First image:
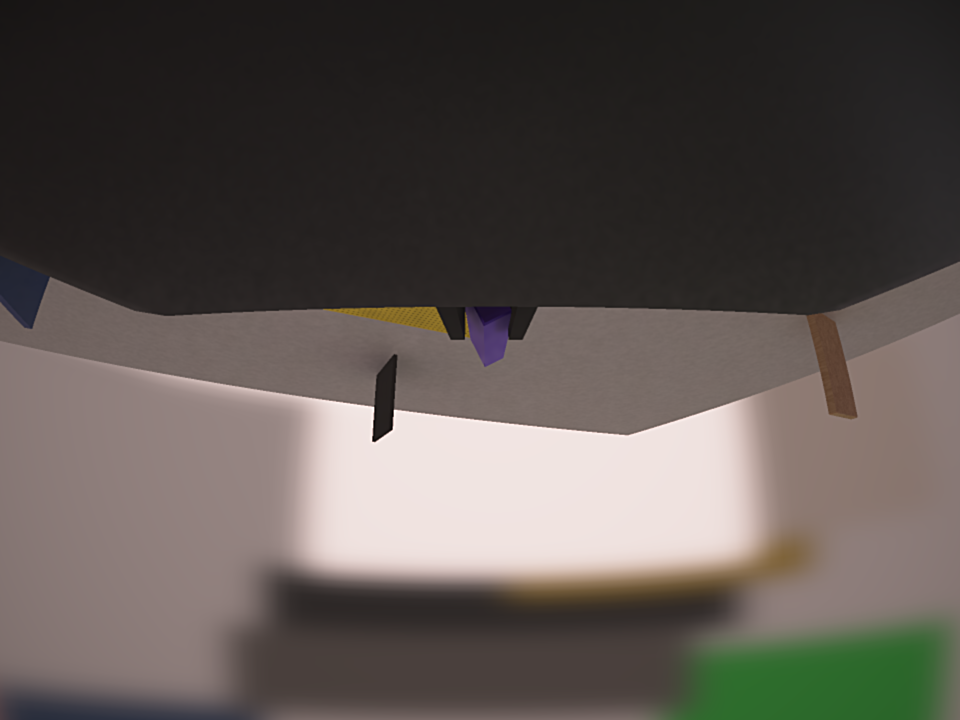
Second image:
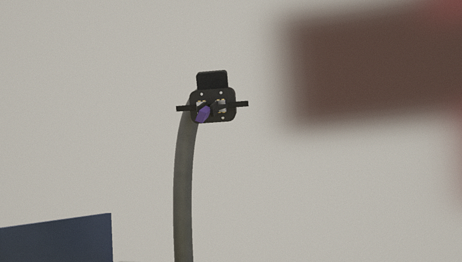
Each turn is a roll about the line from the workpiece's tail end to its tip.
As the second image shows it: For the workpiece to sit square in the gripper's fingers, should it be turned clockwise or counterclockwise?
Counterclockwise
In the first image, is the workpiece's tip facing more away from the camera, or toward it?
Away
